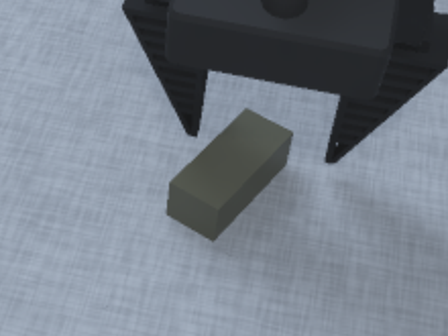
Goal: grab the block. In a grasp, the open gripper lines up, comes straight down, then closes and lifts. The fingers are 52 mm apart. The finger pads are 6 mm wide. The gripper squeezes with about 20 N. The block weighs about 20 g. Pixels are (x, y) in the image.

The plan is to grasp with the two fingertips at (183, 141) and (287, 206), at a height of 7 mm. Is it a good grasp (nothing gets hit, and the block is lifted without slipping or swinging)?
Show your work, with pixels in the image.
Way in: clear.
The fingers overlap it by 11 mm from their tips.
Width at the pads: 22 mm
Once gripped, the pads press on it head-on.
Weight: about 20 g
Center of mass: (230, 173), 2 mm horizontally from the middle of where it's gripped
The pads can hold that.
Answer: Yes.
